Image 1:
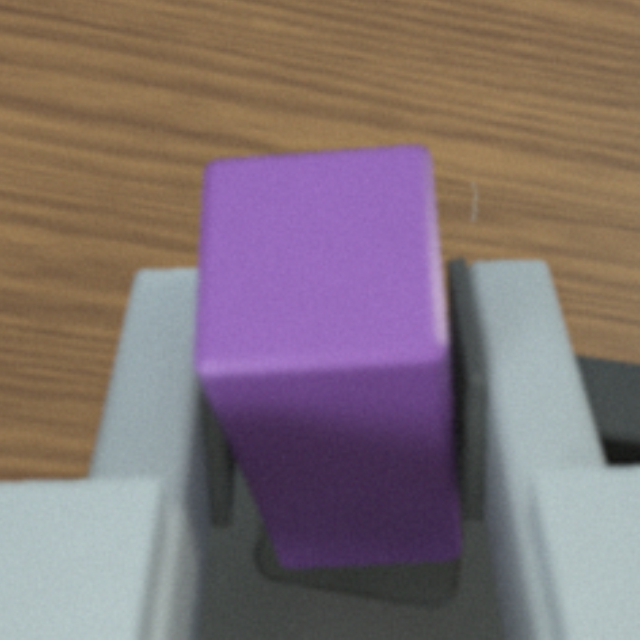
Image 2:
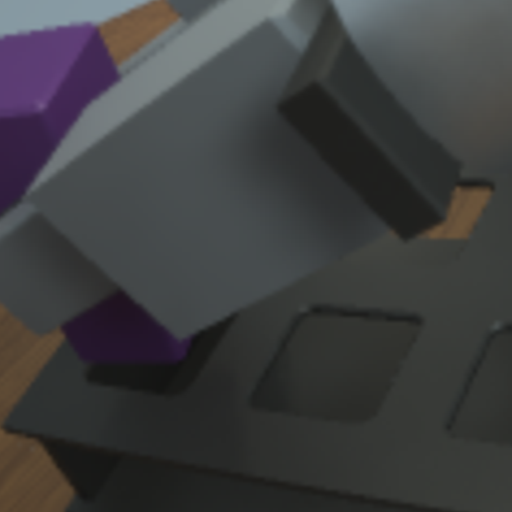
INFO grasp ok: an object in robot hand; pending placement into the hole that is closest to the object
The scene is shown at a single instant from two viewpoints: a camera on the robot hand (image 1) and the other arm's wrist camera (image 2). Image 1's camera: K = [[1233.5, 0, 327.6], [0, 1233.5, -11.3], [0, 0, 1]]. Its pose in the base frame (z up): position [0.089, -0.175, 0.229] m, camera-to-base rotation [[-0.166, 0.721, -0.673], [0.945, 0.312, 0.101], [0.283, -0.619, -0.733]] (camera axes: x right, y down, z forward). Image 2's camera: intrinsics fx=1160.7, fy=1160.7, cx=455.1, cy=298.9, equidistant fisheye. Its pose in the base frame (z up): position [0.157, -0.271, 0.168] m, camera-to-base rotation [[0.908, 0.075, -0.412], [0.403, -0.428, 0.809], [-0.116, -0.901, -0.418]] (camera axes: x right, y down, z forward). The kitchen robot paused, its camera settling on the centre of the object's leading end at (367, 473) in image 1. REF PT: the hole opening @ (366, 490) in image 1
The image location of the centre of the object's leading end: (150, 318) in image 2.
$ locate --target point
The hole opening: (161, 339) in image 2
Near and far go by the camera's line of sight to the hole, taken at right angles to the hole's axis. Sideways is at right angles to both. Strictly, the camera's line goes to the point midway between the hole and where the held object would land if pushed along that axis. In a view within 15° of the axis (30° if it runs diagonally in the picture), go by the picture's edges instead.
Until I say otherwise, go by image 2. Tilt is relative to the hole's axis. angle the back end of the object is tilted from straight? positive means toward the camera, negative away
+5°

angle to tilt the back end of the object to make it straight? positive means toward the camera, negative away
-5°

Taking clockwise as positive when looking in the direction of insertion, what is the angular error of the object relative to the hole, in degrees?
-10°

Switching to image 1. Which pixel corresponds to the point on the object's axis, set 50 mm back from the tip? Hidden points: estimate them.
(320, 265)

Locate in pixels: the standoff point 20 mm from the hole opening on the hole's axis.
(366, 417)

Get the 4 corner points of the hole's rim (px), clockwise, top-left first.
(291, 387), (469, 414), (451, 606), (254, 572)

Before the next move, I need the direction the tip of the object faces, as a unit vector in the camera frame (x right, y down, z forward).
[0.10, 0.65, 0.75]

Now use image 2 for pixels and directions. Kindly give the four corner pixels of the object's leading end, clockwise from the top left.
(122, 279), (215, 275), (182, 361), (85, 361)

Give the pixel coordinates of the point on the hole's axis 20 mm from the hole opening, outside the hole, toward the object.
(113, 251)

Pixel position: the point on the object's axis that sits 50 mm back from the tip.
(19, 84)

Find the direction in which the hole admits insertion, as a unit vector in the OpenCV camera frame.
[0.23, 0.73, 0.65]

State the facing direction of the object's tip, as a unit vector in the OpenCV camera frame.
[0.21, 0.67, 0.71]

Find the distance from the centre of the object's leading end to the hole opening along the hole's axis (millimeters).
5 mm

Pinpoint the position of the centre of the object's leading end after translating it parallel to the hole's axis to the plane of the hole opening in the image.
(162, 339)

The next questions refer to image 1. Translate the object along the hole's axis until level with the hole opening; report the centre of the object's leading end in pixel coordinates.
(367, 490)
